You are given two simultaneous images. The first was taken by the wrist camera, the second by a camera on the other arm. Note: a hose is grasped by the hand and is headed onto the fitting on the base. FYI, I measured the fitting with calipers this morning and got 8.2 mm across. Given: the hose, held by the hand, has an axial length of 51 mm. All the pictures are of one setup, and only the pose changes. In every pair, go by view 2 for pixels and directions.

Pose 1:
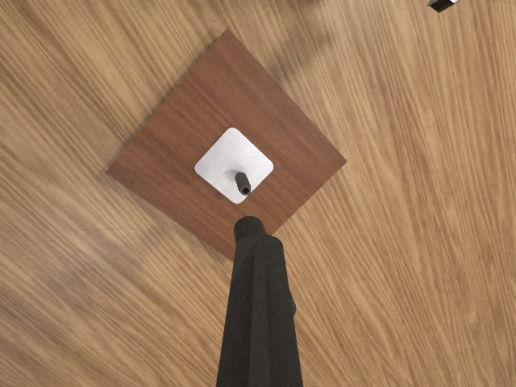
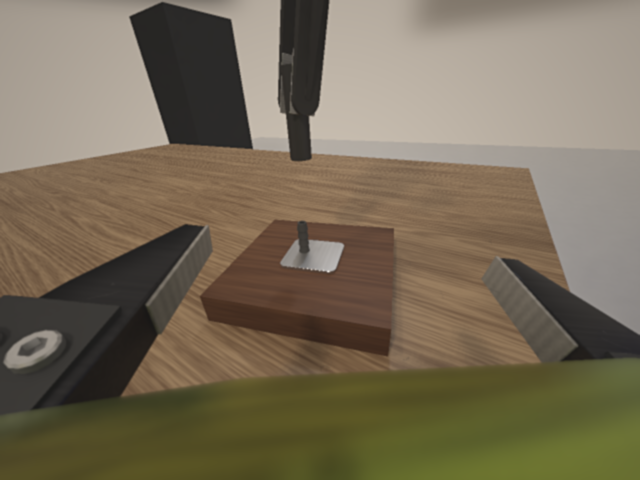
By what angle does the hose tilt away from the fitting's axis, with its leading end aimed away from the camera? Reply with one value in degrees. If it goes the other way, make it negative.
0
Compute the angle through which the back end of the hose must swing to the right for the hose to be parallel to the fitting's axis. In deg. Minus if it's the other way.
0
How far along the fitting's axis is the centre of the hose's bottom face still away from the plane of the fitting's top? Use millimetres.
43.9 mm

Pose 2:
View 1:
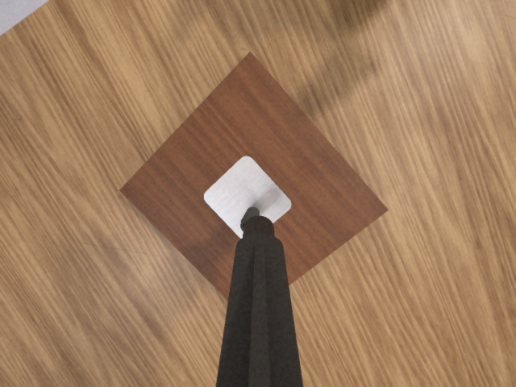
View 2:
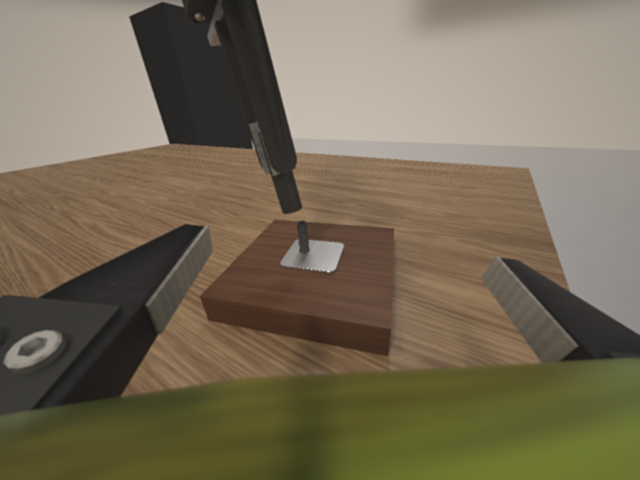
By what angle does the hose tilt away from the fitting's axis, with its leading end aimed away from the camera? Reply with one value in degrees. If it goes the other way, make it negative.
-6
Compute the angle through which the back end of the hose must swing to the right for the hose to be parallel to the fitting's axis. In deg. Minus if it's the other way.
10
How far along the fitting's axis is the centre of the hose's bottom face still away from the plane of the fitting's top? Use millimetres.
13.0 mm

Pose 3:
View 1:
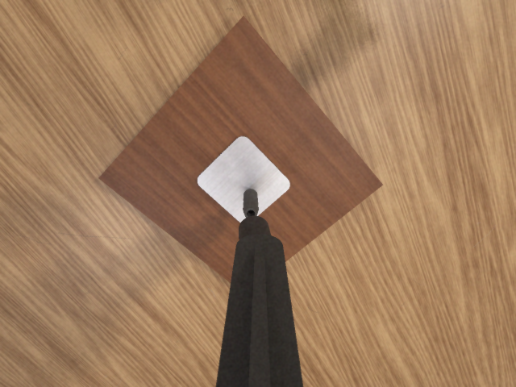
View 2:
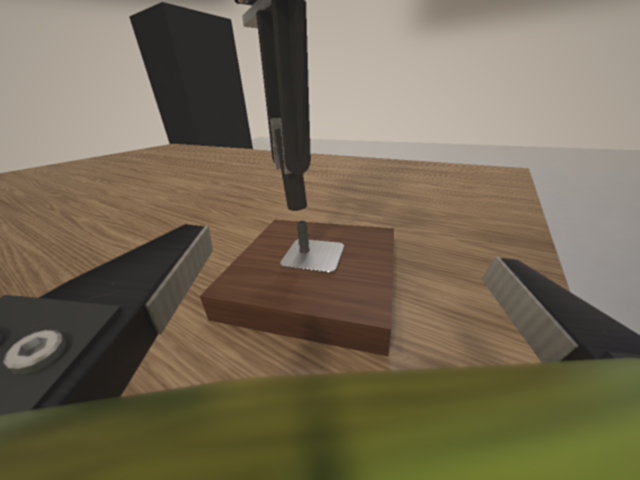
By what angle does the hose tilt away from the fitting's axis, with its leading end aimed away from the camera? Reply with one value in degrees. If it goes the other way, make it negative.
1
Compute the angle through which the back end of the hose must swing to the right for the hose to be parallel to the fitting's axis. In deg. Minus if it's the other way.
3
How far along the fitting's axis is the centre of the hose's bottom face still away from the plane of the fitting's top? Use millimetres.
11.7 mm

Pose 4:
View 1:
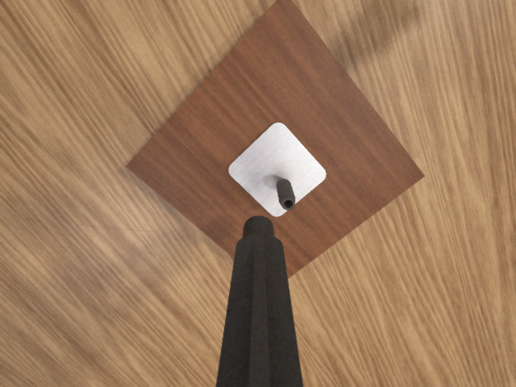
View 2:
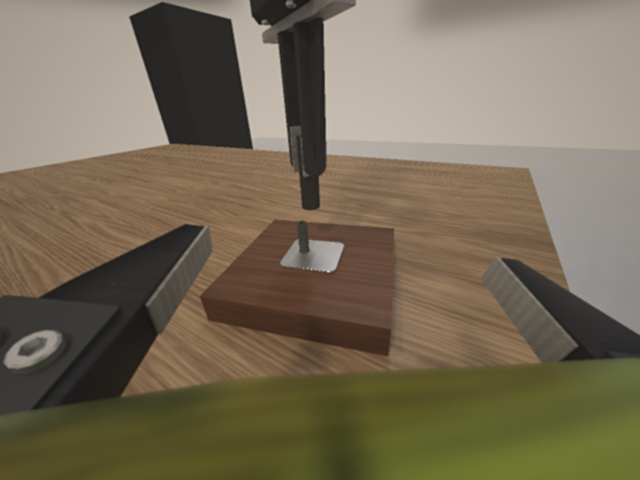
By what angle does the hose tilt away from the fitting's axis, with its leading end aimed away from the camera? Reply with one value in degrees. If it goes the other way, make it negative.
0
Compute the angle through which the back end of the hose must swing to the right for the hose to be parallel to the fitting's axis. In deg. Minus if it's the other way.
0
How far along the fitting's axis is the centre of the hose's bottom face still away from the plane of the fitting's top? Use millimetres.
5.3 mm

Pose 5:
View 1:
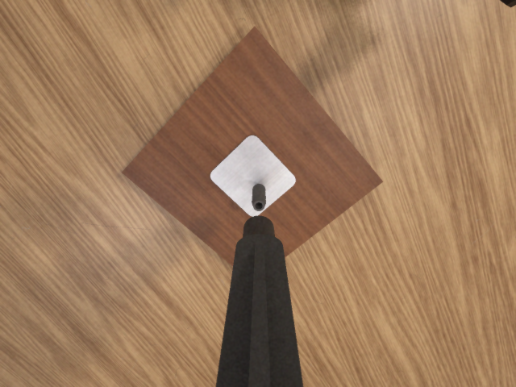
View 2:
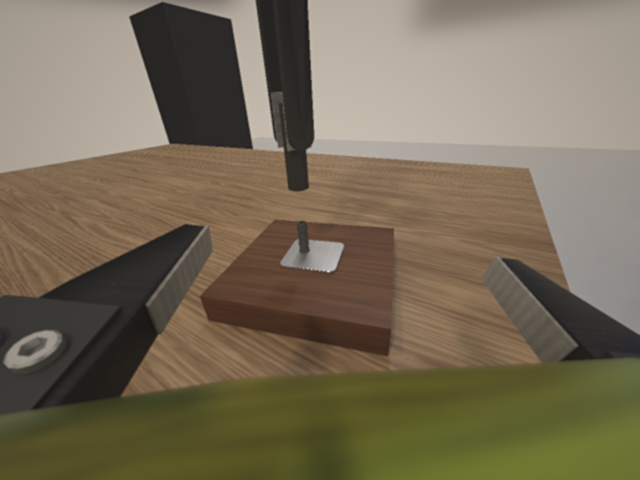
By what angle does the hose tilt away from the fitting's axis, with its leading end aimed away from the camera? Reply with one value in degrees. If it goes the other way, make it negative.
0
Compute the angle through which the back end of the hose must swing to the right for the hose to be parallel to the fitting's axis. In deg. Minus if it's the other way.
0
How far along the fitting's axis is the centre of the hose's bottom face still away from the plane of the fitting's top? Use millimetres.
25.7 mm
